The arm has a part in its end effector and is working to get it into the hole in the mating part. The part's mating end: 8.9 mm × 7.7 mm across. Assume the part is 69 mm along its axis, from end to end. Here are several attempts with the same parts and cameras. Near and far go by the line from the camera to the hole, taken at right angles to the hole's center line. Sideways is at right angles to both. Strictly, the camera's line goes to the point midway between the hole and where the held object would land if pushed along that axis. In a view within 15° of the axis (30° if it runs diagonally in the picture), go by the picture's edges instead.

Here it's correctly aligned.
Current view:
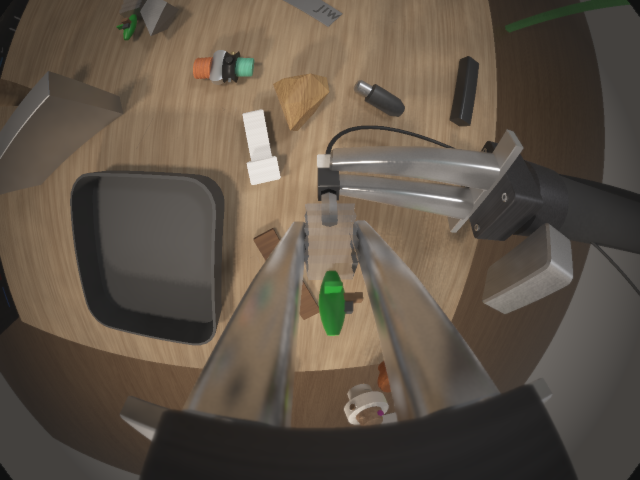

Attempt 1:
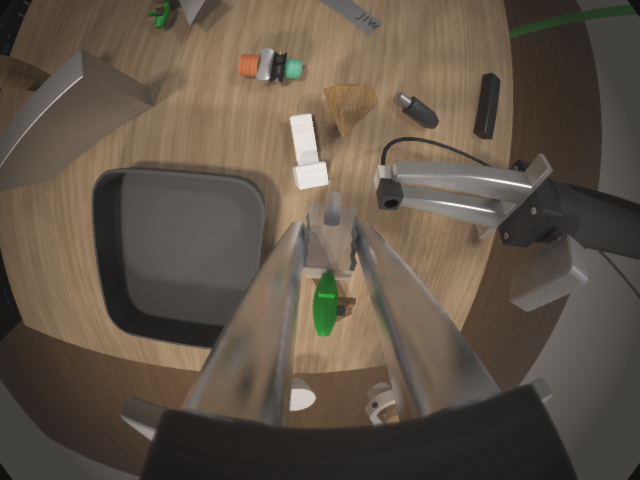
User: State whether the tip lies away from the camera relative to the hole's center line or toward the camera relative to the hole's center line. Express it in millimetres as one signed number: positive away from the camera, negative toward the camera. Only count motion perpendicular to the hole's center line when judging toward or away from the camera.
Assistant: -16.2

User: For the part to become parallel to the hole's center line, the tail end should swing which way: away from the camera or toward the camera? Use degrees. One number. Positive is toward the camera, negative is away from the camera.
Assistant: 5.9

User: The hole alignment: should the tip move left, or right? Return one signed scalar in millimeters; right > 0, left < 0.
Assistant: 30.6

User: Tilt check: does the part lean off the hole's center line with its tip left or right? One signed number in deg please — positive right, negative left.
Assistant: 6.7

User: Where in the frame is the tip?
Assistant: (333, 195)

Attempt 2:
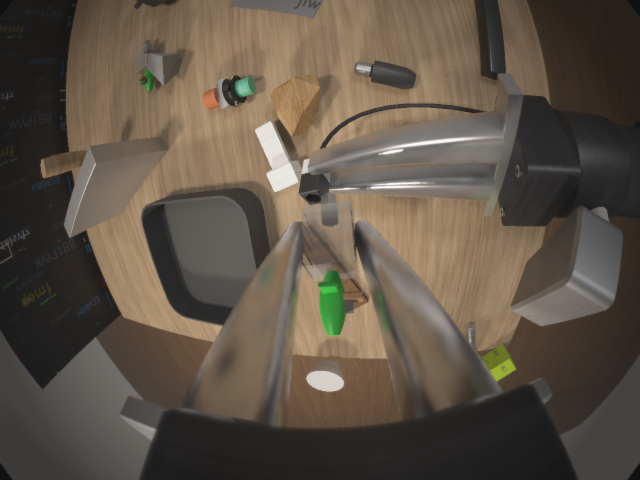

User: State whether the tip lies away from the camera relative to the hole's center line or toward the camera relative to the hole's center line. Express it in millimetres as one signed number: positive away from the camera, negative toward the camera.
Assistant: -4.1

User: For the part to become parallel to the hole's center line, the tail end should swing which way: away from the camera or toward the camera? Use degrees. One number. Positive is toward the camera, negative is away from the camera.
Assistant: -6.3

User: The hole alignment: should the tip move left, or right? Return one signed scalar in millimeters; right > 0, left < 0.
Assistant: -8.3

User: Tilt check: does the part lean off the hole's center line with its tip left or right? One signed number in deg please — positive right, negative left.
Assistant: -5.7

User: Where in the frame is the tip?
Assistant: (329, 197)

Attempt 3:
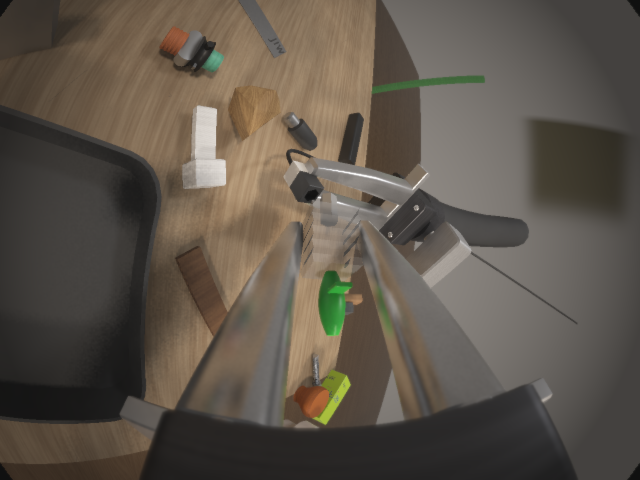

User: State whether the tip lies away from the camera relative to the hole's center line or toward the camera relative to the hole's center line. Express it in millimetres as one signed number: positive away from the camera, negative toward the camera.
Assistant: -5.0

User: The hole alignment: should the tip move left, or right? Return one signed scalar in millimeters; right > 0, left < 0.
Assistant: -7.0

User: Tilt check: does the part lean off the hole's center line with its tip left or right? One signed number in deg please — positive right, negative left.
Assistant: 25.3

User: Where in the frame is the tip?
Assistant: (328, 197)

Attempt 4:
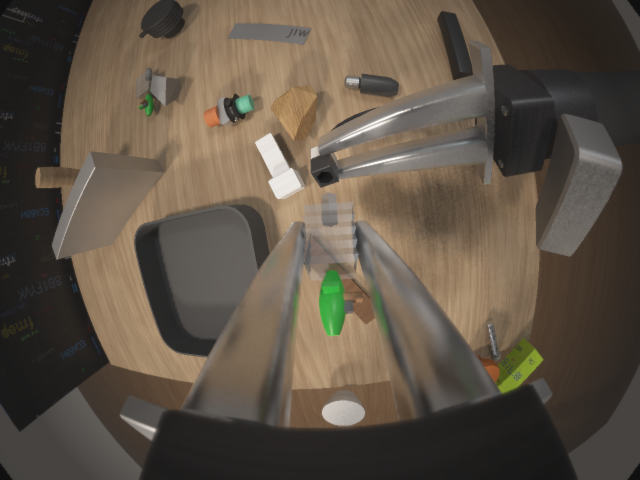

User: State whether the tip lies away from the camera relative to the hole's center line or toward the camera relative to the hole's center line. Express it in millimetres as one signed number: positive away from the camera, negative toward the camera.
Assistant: 3.4

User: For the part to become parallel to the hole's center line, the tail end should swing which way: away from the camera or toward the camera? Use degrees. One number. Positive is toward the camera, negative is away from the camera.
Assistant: 7.7

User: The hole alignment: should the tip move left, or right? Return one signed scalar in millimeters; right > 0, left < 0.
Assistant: -1.5

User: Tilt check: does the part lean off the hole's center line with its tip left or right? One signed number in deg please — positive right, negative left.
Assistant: 0.6

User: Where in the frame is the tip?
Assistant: (328, 197)

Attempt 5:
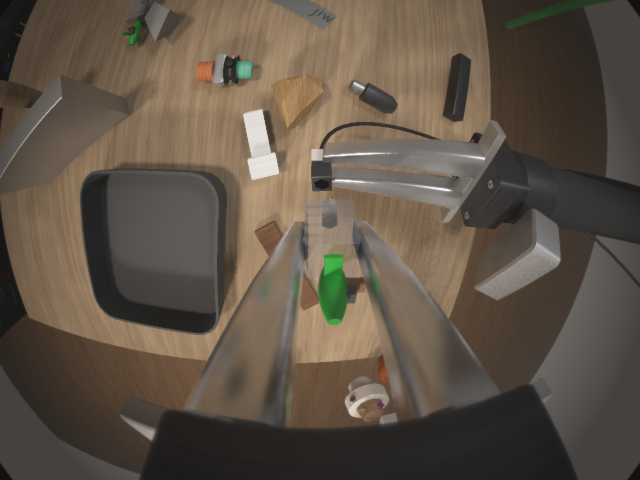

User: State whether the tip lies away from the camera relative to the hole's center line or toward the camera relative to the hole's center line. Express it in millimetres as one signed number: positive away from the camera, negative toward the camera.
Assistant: 1.2

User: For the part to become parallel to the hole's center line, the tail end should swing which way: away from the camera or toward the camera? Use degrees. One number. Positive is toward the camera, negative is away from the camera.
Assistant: -18.0

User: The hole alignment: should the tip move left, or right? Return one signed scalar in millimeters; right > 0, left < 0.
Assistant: -3.4

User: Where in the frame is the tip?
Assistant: (328, 204)

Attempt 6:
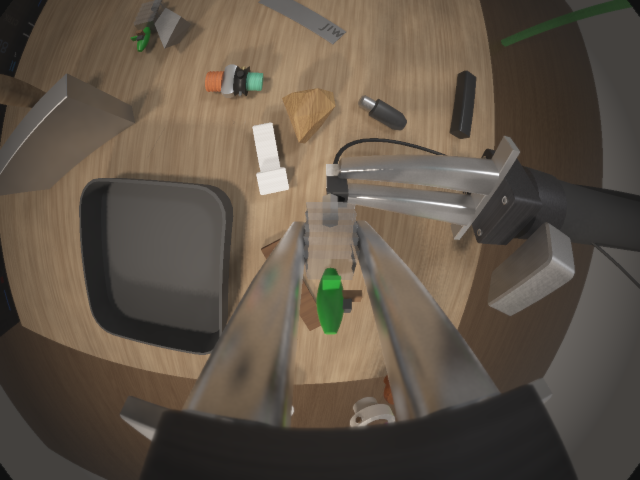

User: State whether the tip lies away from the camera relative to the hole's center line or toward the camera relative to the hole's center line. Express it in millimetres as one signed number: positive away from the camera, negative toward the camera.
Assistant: -5.1

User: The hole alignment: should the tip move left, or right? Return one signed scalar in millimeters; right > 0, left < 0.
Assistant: 3.9

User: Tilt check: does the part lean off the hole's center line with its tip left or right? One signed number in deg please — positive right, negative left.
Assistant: 1.6

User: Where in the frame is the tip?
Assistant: (330, 198)
